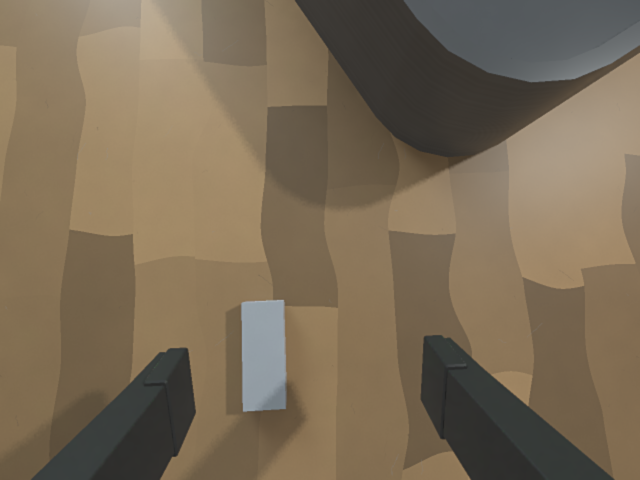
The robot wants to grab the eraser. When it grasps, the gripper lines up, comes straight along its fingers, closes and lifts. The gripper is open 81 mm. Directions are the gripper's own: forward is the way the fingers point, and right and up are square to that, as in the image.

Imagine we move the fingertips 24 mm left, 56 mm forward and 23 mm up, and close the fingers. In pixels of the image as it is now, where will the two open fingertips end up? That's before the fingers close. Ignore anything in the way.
(175, 271) and (337, 265)

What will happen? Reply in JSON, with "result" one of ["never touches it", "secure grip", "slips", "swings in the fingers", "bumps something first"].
{"result": "never touches it"}

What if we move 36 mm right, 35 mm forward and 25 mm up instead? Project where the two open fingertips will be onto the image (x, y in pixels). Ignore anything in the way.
(296, 276) and (475, 269)
